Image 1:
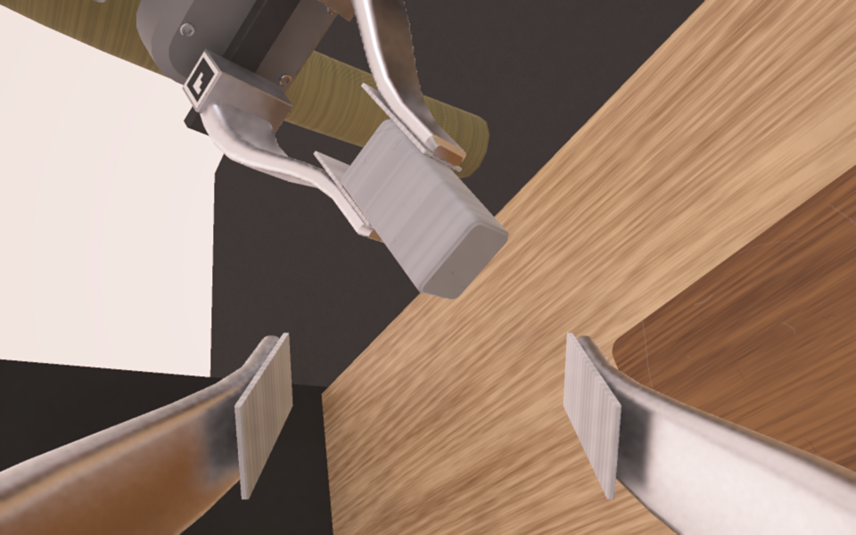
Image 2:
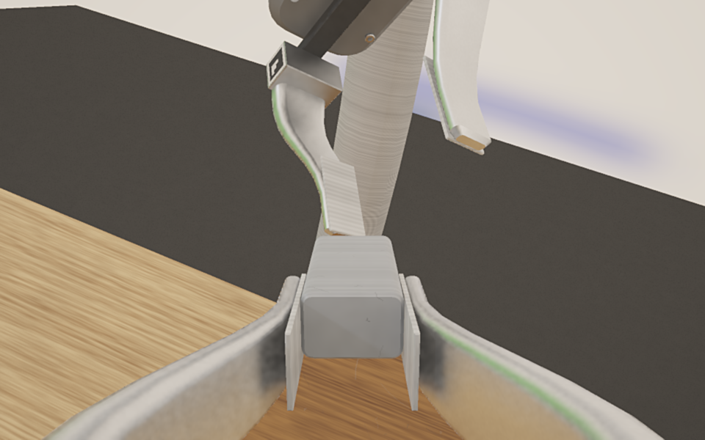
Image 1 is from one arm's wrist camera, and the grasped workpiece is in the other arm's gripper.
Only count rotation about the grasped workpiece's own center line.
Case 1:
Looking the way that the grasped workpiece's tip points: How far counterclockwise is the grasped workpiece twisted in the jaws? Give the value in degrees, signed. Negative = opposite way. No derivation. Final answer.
0.0

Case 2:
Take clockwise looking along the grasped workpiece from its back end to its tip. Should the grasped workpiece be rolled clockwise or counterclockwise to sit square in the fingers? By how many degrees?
0.0°

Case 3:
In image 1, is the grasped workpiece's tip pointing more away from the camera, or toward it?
Toward

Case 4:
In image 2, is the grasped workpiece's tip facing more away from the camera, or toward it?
Away
